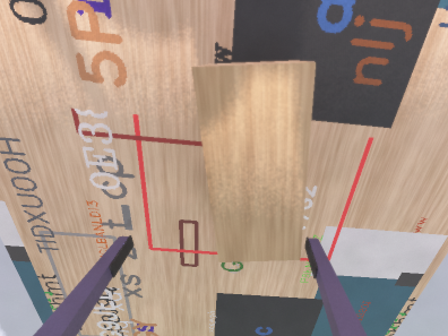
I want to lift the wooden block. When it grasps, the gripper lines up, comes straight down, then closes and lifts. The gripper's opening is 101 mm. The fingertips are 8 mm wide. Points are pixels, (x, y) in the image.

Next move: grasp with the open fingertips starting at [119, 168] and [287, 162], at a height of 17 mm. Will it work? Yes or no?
No
